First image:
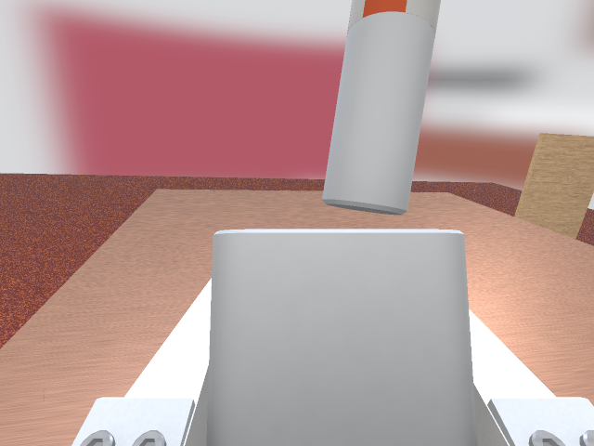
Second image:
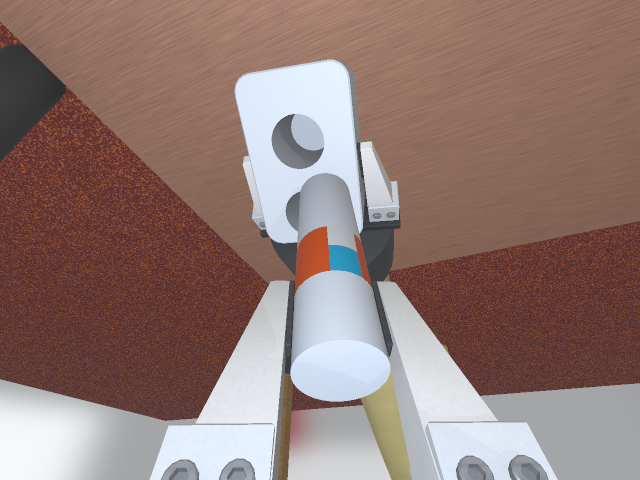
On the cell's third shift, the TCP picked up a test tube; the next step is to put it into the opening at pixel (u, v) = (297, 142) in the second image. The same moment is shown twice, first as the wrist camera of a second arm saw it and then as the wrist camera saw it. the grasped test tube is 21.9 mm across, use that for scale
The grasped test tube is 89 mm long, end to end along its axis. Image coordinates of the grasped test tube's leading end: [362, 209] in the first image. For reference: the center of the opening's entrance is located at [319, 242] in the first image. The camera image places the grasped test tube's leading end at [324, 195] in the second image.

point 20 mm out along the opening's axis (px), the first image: [318, 184]
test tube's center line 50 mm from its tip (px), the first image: [392, 18]
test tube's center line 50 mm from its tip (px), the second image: [330, 265]
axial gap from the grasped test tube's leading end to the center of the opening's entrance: 7.6 mm
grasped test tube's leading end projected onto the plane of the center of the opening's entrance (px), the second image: [326, 190]
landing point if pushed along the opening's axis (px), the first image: [363, 238]
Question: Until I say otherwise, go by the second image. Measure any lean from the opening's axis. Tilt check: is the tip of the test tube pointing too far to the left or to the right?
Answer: left
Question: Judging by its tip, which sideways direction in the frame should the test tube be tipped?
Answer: Right
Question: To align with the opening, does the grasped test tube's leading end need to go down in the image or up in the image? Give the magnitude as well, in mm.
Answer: up, 21.2 mm
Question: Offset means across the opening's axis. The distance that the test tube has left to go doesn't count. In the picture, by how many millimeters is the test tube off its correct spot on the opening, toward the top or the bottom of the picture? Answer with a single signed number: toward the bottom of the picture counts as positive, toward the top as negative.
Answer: +21.2 mm
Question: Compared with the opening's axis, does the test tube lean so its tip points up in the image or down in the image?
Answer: up
